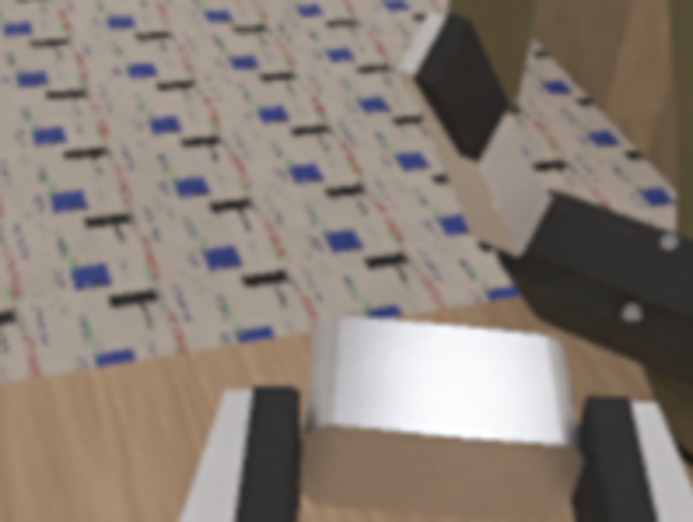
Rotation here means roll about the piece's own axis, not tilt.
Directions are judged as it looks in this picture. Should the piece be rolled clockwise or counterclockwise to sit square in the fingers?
Counterclockwise

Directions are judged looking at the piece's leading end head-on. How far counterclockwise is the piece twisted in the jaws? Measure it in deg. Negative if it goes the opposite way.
5
